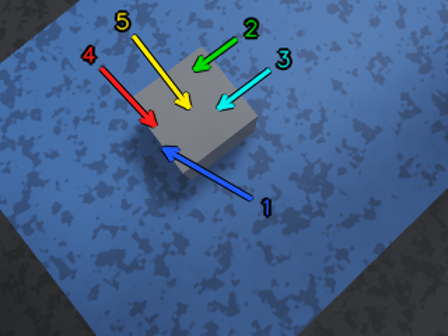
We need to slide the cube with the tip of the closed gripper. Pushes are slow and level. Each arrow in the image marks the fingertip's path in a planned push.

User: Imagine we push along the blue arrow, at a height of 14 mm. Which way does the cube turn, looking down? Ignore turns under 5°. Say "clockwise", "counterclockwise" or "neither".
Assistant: clockwise
